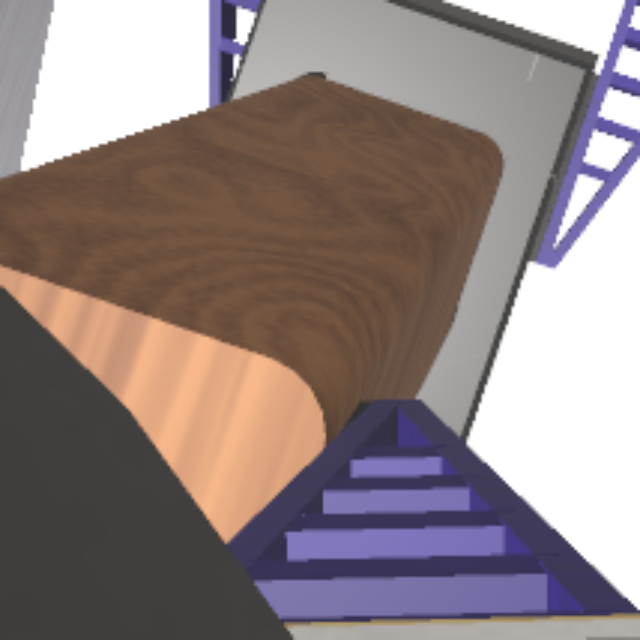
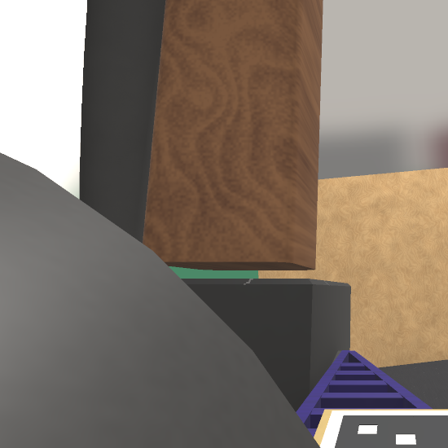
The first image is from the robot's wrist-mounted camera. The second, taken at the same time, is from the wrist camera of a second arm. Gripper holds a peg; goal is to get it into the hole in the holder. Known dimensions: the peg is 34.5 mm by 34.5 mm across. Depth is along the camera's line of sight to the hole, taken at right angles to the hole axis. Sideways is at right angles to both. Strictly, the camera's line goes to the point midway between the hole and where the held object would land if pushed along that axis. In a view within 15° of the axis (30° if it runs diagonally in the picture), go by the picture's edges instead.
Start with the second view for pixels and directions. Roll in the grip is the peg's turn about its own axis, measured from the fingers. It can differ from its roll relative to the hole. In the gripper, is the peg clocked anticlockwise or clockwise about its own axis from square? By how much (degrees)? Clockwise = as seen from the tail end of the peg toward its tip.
20° clockwise

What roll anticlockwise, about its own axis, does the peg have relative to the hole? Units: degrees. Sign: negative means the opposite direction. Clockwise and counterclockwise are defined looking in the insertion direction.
0

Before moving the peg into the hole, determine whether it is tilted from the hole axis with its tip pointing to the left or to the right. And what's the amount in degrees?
0°

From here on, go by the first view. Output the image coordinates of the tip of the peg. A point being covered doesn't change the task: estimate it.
(362, 217)

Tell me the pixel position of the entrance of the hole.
(366, 212)

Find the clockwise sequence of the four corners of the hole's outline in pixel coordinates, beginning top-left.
(294, 62), (516, 138), (439, 363), (216, 286)

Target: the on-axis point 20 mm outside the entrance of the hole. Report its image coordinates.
(338, 238)

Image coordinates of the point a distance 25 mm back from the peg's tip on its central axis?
(324, 252)

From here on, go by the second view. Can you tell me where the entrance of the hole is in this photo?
(240, 281)

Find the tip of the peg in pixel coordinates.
(240, 266)

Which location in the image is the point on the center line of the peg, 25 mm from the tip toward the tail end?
(245, 174)

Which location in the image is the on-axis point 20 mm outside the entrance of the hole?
(244, 206)

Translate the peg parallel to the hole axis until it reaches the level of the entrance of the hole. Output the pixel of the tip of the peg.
(239, 281)

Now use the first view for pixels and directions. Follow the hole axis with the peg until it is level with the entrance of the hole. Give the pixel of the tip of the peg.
(367, 213)
